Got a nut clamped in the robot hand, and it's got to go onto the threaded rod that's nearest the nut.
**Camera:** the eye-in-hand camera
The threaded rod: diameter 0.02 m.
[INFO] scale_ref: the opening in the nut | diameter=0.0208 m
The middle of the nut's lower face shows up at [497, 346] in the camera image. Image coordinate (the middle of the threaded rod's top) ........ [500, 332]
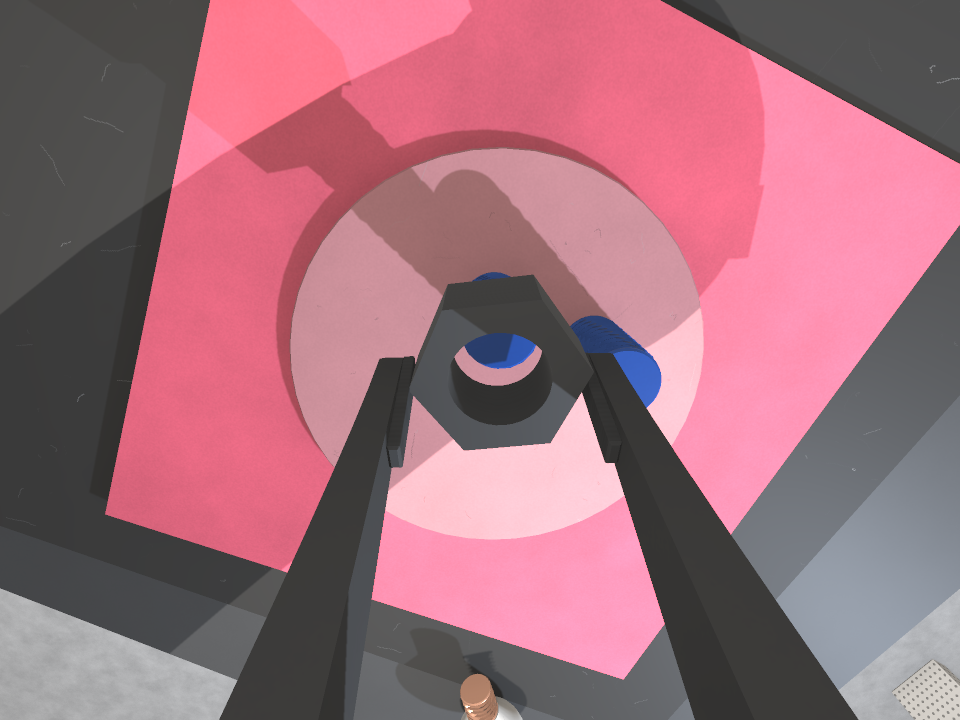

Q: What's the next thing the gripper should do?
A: Swing the nut's tail end 3° right and 6° to the near side, pivoting on its leading end. Shift the nut 1.3 mm right and 0.6 mm to the near side. Then guide it straight on.
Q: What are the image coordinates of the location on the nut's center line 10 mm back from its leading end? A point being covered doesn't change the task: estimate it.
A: [498, 365]
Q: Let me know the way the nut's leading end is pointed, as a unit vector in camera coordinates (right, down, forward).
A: [0.02, -0.44, 0.90]
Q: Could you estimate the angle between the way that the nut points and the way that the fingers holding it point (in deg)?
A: 8
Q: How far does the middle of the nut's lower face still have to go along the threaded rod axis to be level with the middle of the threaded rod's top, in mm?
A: 8.0 mm
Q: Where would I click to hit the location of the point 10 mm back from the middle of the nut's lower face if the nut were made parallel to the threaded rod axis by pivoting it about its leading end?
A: [500, 360]
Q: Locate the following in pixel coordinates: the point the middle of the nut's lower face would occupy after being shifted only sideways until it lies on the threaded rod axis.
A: [502, 342]
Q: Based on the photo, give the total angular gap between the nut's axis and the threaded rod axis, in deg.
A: 7
